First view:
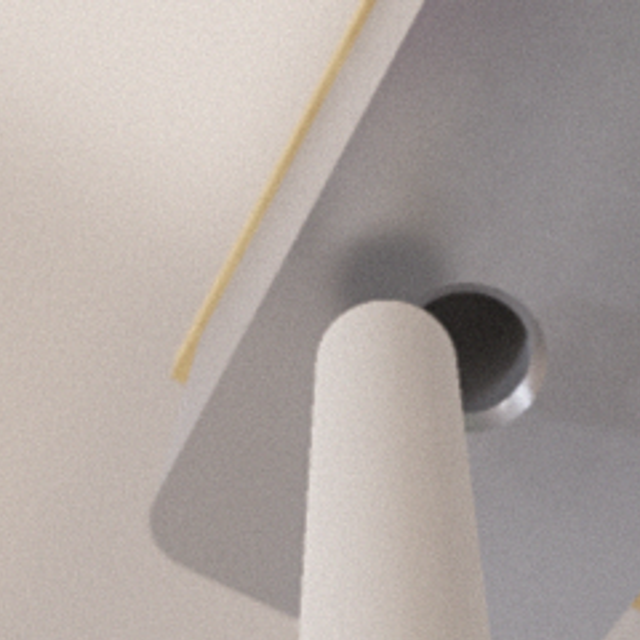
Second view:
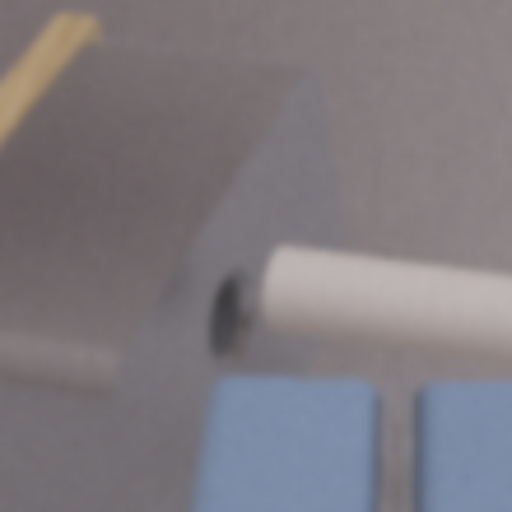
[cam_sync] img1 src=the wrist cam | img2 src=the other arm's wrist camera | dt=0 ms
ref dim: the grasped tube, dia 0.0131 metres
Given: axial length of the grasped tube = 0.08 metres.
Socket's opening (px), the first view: [465, 360]
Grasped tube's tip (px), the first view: [386, 367]
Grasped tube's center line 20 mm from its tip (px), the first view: [389, 466]
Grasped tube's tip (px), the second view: [278, 288]
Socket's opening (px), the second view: [231, 319]
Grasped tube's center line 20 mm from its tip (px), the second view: [402, 305]
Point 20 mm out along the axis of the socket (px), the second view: [349, 338]
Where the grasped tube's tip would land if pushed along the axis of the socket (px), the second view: [222, 279]
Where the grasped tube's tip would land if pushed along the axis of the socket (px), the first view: [388, 324]
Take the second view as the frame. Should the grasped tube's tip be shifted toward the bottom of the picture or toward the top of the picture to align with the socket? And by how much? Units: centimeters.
0.59 cm down
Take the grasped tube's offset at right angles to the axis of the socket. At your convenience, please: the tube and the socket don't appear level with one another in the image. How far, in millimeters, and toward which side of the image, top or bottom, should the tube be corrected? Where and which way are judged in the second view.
Toward the bottom, 5.9 mm
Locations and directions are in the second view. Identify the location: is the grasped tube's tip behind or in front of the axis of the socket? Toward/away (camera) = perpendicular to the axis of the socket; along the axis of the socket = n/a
In front
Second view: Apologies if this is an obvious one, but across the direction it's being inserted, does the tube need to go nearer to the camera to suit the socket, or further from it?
further
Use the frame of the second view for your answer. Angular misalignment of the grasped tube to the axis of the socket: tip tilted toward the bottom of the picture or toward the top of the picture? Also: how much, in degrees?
1° down
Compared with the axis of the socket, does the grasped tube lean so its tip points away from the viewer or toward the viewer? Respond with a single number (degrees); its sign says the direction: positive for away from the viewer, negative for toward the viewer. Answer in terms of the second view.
-2
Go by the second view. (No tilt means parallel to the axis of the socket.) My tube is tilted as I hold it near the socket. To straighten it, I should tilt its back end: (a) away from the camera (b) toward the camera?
b
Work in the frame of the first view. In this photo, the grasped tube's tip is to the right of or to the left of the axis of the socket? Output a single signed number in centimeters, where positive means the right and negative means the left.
-0.77
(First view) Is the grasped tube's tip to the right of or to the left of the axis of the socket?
Left
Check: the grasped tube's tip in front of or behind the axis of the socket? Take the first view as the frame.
In front
